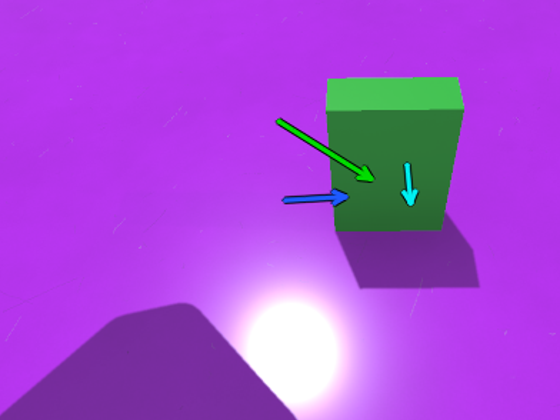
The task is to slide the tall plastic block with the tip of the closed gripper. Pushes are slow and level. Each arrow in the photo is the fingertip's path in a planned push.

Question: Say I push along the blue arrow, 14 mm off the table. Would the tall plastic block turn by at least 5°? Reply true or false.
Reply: false
